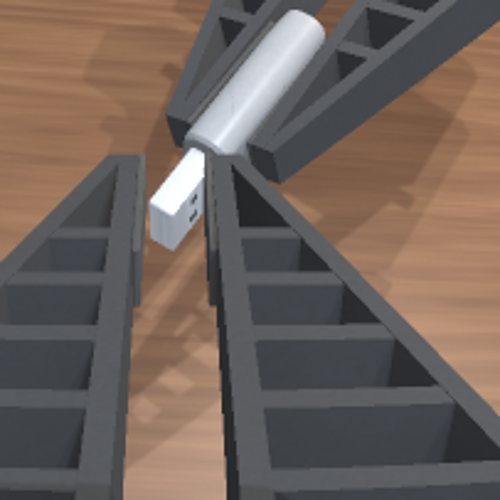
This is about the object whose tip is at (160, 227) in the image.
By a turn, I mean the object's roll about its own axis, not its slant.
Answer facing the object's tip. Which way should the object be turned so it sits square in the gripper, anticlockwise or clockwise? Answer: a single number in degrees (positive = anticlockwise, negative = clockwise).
17
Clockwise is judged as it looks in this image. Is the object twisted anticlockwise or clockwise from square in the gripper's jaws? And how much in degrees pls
clockwise, 17 degrees
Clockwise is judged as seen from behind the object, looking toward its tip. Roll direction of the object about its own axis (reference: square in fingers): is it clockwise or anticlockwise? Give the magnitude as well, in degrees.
anticlockwise, 17 degrees
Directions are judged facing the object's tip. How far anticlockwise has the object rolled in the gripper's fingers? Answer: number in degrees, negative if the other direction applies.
-17
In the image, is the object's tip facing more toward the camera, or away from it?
toward
